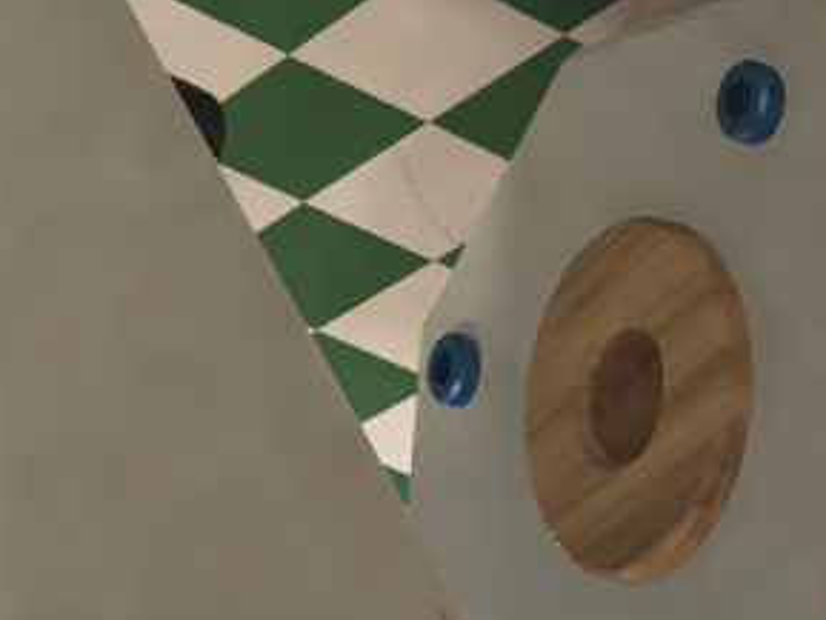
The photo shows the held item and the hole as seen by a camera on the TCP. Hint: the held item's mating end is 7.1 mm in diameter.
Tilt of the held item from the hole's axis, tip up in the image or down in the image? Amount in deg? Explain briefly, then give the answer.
Tip at (183, 148)
10 mm back along its center line: (51, 86)
If it were straight, that would be at (24, 108)
The difference has a component of 25.9 px up in the image
At about 17.83 px/mm, that's 25.9 / 17.83 = 1.5 mm
Its tail end leans asin(1.5 / 10) = 9° that way, so its tip points down in the image
Answer: 9° down
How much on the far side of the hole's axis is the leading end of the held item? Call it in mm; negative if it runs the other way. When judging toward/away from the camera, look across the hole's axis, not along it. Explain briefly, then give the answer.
Tip at (183, 148), hole at (616, 391)
Gap along the axis ≈ 24.5 mm
Pushed straight in, it lands at (550, 240)
Its miss has a component of 91.1 px away from the camera
Scale that way ≈ 9.52 px/mm
Offset = 91.1 / 9.52 = 9.6 mm
Answer: 9.6
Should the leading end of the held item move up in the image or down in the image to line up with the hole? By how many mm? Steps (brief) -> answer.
Tip at (183, 148), hole at (616, 391)
Gap along the axis ≈ 24.5 mm
Pushed straight in, it lands at (550, 240)
Its miss has a component of 131.4 px up in the image
Scale that way ≈ 17.56 px/mm
Offset = 131.4 / 17.56 = 7.5 mm
Answer: 7.5 mm down
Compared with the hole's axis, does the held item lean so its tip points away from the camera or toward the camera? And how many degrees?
14° away
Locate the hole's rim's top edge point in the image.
(628, 325)
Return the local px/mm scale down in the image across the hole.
18.4
